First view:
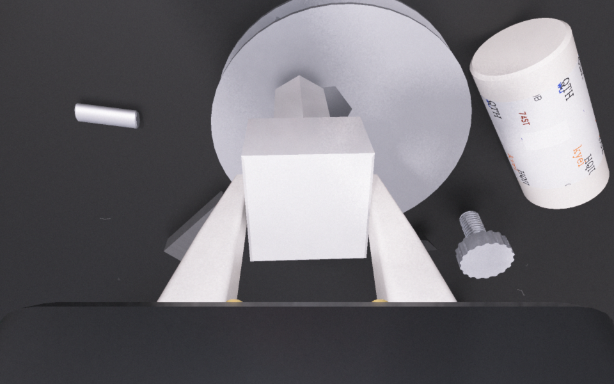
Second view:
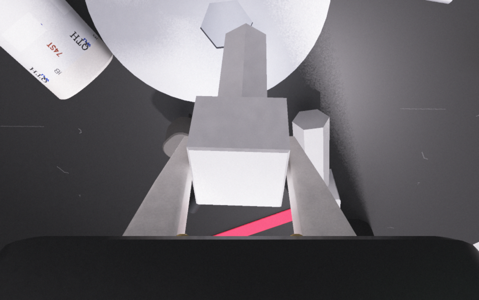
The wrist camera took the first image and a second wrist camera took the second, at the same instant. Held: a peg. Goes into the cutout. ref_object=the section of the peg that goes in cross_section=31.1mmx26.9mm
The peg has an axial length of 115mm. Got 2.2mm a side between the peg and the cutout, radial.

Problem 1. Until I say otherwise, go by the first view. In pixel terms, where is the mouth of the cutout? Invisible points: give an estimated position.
x=321, y=111

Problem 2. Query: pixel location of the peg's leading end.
x=299, y=102

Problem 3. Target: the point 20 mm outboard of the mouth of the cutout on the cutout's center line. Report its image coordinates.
x=322, y=129

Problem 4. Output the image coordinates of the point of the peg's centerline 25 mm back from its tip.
x=300, y=118

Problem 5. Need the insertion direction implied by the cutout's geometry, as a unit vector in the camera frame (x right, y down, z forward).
[0.00, -0.64, 0.77]

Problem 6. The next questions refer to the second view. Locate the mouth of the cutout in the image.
x=226, y=25

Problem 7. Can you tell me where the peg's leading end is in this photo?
x=245, y=44

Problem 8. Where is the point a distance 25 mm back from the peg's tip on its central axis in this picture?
x=244, y=66

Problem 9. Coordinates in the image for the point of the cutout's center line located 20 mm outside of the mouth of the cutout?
x=225, y=37

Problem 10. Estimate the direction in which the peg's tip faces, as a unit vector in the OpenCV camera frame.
[0.04, -0.75, 0.66]

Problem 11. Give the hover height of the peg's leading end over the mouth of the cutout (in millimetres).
7.4

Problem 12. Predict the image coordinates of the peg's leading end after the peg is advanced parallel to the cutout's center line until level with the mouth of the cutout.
x=245, y=40

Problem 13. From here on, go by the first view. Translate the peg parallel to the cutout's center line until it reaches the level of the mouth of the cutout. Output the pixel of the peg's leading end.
x=299, y=96

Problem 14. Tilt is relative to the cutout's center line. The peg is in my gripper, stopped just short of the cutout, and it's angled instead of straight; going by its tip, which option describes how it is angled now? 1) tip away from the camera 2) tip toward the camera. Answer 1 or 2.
1

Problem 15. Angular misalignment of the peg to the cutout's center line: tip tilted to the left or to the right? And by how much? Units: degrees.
2.6 degrees left

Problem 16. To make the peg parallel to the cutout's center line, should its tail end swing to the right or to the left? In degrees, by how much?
2.6 degrees left

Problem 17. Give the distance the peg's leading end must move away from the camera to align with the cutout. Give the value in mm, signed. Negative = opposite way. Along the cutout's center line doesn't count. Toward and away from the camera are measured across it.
+10.4

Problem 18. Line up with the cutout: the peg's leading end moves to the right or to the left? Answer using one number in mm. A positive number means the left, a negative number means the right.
-12.9

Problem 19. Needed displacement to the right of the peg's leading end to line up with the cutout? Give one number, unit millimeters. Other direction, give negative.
+12.9

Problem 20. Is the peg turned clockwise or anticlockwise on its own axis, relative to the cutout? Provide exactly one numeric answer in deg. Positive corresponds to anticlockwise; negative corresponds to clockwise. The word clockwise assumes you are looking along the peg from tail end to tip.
+23.9

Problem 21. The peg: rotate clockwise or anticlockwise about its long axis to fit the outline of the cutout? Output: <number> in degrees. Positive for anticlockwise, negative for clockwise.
-23.9

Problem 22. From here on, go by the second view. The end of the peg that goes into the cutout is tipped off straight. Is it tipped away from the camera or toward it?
toward

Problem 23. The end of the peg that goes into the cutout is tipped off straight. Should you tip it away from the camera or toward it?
away
